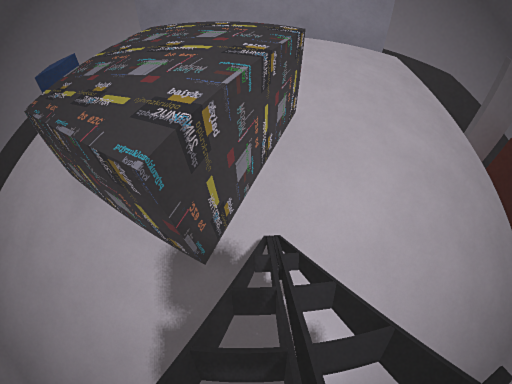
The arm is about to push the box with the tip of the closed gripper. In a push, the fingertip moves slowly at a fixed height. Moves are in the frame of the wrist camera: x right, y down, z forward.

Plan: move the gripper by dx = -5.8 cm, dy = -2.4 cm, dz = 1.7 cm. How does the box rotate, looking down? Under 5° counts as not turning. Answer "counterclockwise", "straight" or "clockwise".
clockwise

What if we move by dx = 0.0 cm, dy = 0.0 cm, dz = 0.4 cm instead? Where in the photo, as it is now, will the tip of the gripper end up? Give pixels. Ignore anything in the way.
(271, 238)

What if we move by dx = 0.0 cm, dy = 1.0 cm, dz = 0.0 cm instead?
(271, 255)

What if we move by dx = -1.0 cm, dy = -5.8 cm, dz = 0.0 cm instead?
(255, 142)
